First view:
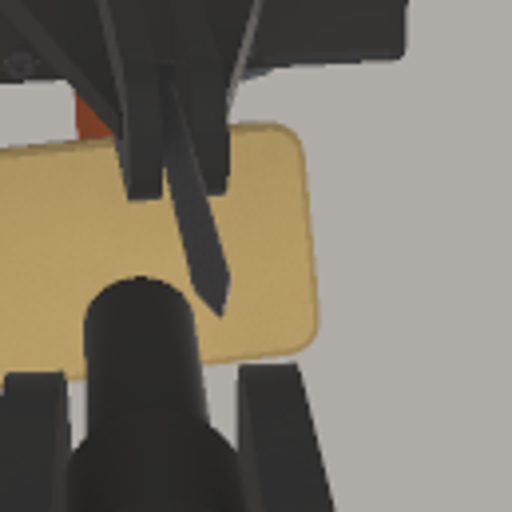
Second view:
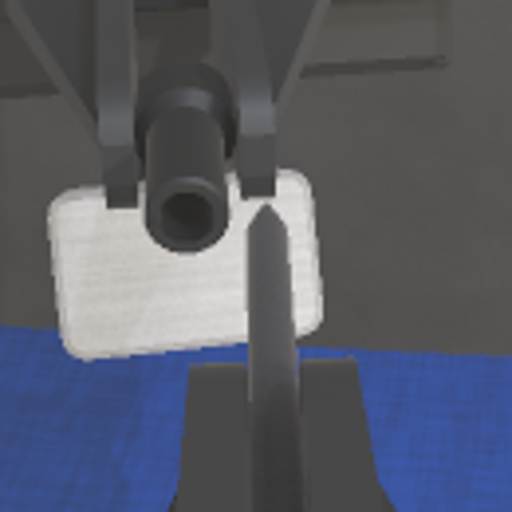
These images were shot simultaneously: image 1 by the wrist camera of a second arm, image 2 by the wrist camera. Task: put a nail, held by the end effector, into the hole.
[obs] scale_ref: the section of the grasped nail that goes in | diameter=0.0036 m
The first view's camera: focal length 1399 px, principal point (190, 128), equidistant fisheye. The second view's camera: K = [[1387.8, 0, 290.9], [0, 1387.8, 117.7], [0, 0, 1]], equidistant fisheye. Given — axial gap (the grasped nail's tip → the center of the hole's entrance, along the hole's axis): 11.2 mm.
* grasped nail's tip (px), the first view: (220, 314)
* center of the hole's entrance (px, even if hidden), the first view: (139, 322)
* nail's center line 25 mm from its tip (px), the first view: (186, 185)
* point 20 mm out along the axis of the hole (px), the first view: (128, 204)
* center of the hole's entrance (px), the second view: (186, 217)
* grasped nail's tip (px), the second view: (266, 204)
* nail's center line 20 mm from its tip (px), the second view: (270, 324)
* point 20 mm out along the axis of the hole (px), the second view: (189, 324)
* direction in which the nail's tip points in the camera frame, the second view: [-0.04, -0.40, 0.92]
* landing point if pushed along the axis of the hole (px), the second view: (258, 152)
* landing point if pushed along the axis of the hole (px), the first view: (234, 388)
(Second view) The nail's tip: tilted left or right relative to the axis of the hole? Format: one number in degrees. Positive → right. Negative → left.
+2
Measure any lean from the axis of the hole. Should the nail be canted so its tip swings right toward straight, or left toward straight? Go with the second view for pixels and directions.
Left
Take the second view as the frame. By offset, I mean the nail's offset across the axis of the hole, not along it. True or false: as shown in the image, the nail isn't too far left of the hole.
True
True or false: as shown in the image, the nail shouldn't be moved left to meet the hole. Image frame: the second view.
False
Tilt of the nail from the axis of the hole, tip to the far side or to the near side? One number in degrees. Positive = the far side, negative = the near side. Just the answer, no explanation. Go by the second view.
0
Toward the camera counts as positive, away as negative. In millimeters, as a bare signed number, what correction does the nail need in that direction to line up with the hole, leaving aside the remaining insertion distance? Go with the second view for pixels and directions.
-6.4
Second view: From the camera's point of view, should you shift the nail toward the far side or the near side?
The far side
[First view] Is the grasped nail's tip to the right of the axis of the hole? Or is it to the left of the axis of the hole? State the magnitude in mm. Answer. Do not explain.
right, 6.6 mm
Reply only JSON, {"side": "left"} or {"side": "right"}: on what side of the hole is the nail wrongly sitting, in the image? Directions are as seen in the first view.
{"side": "right"}
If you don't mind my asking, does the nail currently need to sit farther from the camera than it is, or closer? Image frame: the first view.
closer
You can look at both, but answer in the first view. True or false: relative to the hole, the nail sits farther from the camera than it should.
True
